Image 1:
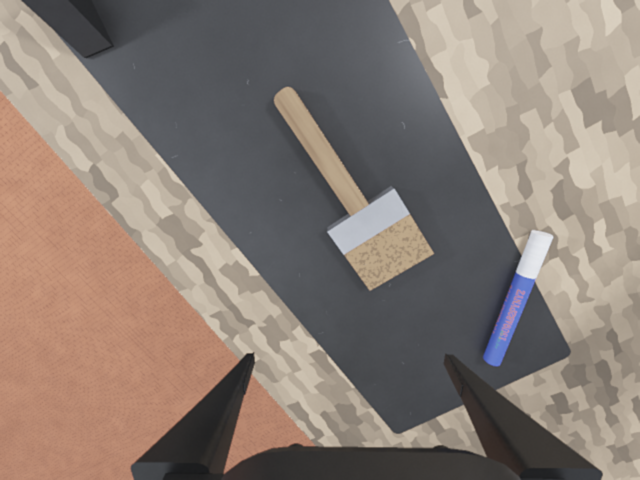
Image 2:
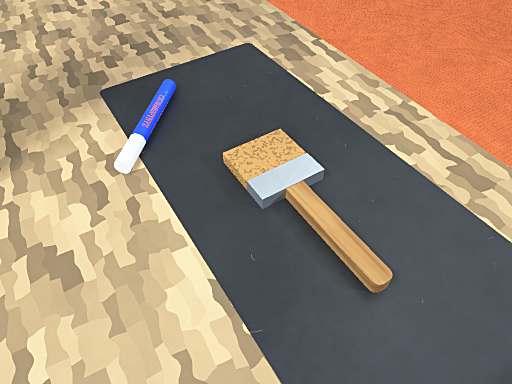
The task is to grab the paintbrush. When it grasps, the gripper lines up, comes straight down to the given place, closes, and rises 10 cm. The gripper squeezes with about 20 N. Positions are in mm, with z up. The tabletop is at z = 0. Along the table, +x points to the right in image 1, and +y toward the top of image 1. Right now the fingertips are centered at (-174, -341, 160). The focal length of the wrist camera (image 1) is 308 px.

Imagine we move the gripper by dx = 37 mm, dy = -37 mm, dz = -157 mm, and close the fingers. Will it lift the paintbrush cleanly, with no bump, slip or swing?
No.

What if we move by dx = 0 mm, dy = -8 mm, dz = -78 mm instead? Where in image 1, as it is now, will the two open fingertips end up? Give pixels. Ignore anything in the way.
(280, 286) and (401, 286)

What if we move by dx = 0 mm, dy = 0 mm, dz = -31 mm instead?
(267, 316) and (422, 317)

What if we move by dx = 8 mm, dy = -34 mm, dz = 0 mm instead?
(277, 414) and (452, 416)

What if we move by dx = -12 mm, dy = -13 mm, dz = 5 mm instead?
(227, 390) and (416, 392)

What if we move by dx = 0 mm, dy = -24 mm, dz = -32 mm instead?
(270, 351) and (417, 352)

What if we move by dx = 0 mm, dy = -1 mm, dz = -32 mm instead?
(267, 317) and (422, 318)

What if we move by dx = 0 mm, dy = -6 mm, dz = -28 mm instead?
(267, 329) and (423, 330)
